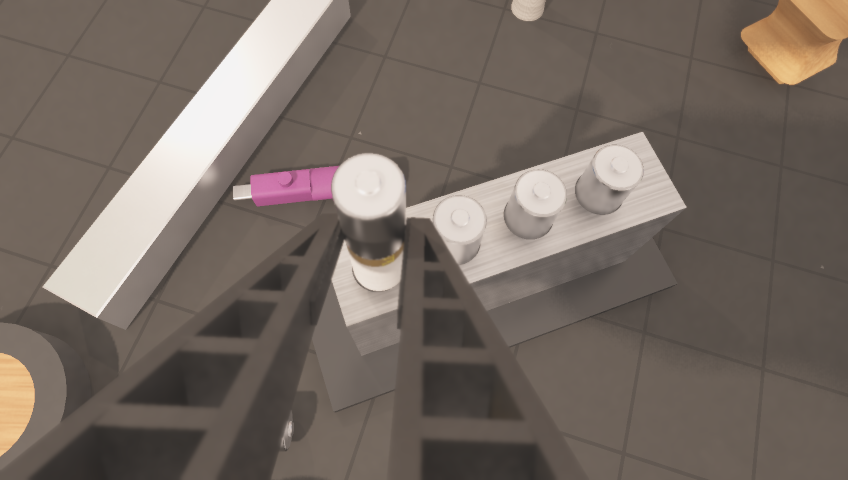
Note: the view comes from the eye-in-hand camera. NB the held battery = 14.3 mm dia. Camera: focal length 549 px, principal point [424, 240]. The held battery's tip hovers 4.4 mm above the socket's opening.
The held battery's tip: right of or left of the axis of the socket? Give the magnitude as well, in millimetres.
Right, 0.4 mm

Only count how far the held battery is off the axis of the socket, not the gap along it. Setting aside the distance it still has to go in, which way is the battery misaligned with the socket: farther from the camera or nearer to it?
Nearer

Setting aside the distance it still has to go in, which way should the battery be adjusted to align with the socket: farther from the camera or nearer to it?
Farther

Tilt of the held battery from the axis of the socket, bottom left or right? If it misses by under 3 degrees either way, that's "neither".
neither

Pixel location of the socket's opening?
[378, 266]

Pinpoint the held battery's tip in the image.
[379, 266]

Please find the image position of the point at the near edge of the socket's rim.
[382, 291]

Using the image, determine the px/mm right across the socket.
3.5

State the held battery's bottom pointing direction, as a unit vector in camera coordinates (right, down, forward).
[-0.03, 0.36, 0.93]

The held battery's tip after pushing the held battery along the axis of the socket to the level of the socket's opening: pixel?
[380, 271]
